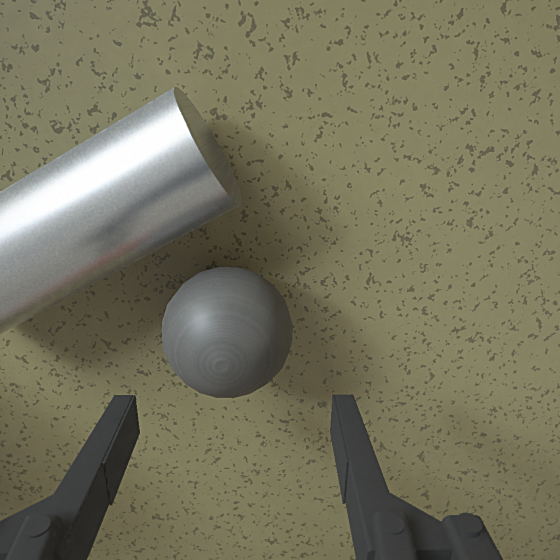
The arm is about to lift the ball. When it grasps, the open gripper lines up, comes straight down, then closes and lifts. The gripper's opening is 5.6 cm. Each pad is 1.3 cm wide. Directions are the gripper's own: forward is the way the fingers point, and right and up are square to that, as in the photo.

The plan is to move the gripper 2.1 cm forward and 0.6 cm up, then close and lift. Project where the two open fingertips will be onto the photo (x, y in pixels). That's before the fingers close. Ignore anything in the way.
[154, 359] and [325, 359]

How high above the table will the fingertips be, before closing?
2.5 cm

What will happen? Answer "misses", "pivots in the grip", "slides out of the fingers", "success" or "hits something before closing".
success
